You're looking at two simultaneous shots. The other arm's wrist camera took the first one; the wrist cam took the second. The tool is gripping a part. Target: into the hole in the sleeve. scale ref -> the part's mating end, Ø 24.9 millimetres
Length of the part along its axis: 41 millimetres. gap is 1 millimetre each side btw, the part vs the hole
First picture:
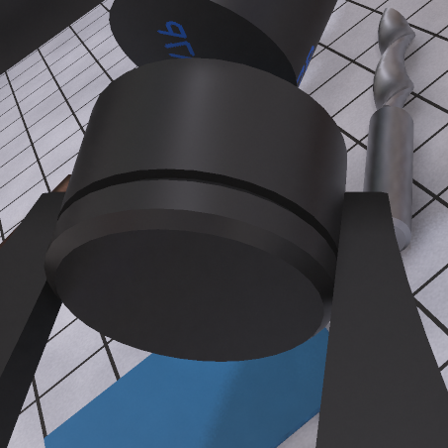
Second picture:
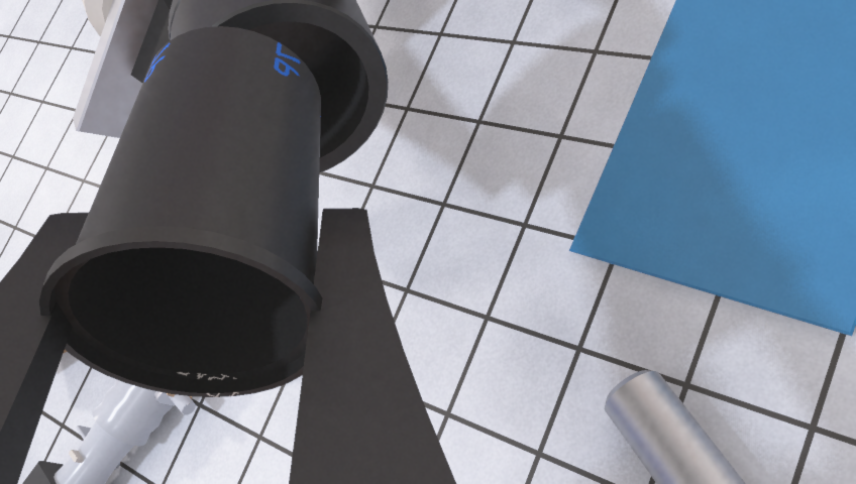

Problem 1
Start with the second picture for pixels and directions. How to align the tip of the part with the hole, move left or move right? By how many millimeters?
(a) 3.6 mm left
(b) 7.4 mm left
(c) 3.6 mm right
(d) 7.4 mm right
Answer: d
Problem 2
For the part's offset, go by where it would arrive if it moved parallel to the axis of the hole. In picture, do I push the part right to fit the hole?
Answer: Yes
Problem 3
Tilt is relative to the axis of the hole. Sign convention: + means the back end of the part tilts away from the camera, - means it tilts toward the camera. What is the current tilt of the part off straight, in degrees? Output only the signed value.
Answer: +6
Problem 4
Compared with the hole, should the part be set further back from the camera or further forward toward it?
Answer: Further back
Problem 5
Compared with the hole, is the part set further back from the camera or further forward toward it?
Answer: Further forward
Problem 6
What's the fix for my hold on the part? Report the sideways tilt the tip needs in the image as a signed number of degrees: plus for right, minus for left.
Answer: -16°
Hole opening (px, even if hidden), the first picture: x=222, y=149
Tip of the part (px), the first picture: x=204, y=57
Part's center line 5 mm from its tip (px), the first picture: x=217, y=28
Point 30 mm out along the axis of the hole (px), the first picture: x=250, y=3
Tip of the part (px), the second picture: x=235, y=97
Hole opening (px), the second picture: x=286, y=98
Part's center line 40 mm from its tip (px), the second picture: x=188, y=324
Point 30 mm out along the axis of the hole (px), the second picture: x=322, y=218
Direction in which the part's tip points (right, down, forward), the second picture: [-0.02, -0.77, 0.64]
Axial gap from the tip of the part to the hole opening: 7.1 mm
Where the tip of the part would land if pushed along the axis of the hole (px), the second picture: x=230, y=72
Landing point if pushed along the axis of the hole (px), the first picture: x=195, y=97
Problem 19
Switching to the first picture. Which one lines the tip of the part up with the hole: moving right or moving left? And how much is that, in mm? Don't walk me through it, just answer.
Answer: Right, 4.7 mm
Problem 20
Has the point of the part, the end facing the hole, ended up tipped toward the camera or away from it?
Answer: Away from it
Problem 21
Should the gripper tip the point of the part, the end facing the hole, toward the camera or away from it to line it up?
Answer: Toward the camera
